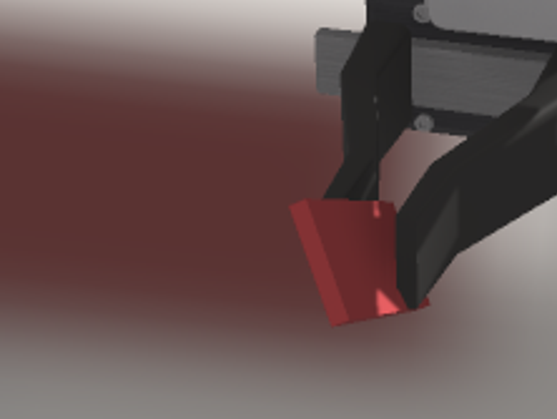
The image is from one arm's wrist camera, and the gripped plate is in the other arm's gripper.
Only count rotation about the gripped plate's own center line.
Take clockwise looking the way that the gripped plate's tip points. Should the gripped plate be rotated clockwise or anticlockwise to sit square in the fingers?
anticlockwise
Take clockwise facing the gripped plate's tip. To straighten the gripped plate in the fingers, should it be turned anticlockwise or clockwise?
clockwise
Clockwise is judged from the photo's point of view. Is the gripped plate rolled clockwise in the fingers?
no
